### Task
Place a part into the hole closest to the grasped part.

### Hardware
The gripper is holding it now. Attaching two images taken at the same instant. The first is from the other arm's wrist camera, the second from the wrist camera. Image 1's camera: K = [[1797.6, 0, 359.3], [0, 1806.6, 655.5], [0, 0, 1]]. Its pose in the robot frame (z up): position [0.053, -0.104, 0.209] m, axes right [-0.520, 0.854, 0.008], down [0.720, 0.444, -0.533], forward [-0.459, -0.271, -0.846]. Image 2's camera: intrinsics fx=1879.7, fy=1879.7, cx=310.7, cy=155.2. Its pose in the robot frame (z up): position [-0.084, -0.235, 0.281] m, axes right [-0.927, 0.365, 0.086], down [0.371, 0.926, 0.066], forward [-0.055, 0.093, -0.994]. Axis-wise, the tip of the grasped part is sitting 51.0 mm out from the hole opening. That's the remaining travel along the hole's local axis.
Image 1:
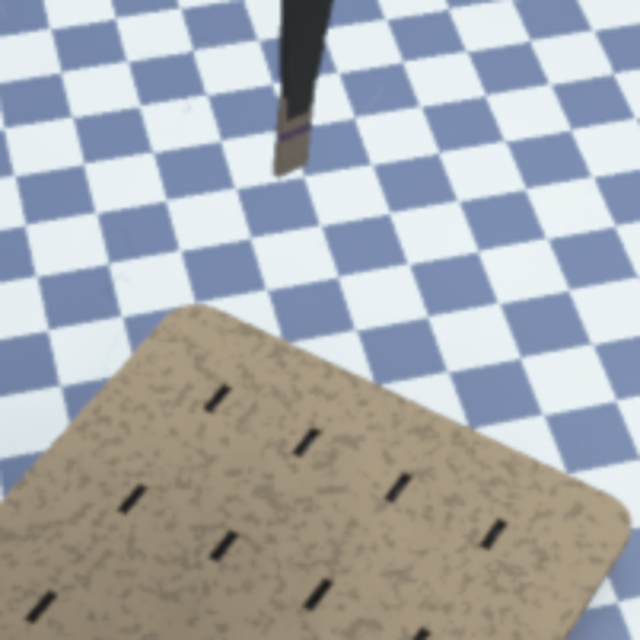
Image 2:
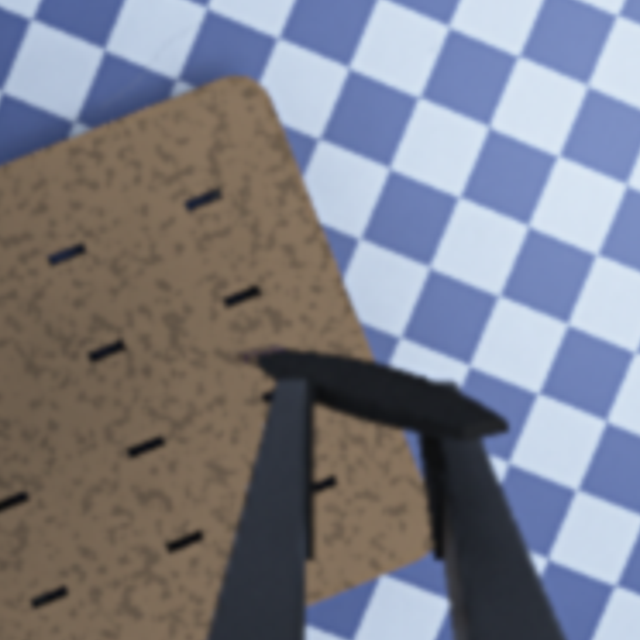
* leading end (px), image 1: [289, 170]
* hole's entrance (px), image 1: [306, 442]
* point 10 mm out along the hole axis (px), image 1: [305, 396]
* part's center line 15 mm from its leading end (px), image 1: [301, 53]
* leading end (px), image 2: [255, 351]
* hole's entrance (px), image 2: [242, 296]
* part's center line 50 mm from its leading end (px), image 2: [391, 397]
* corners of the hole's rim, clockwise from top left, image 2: [222, 298], [258, 283], [262, 294], [226, 309]
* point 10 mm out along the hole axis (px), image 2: [245, 306]
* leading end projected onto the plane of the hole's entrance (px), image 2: [235, 292]
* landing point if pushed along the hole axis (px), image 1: [298, 442]
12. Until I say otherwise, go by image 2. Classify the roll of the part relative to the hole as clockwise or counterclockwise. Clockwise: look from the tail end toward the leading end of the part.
clockwise
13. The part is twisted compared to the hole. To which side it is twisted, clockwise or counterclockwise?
Clockwise
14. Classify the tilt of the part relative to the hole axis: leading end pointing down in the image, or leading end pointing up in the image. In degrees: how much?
down, 4 degrees
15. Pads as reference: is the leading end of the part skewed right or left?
left
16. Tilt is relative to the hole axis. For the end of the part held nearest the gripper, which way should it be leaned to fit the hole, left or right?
left
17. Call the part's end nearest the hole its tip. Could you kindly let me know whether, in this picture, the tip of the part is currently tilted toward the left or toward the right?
The tip is tilted toward the left.
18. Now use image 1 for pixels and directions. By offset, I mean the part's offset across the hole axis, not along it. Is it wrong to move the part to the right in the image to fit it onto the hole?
No
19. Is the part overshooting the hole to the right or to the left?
left
